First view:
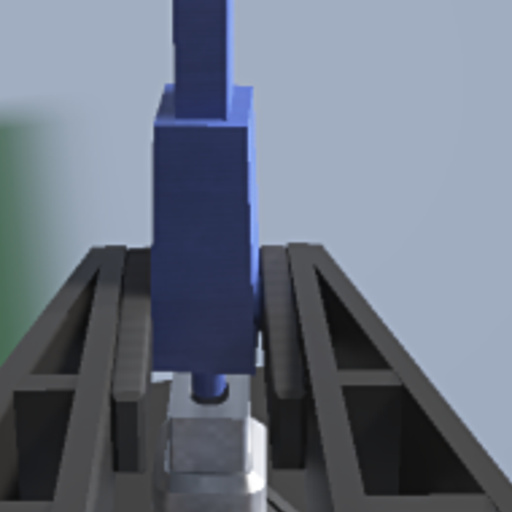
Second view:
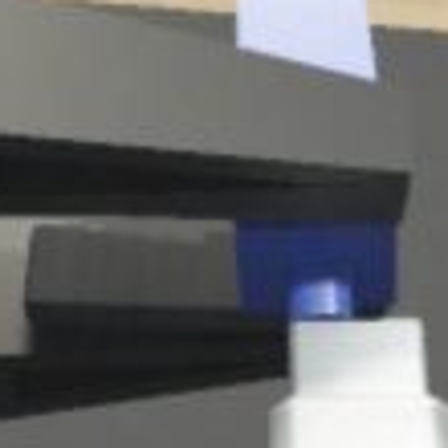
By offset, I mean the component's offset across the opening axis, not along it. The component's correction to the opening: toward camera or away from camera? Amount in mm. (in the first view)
Away from camera, 2 mm.
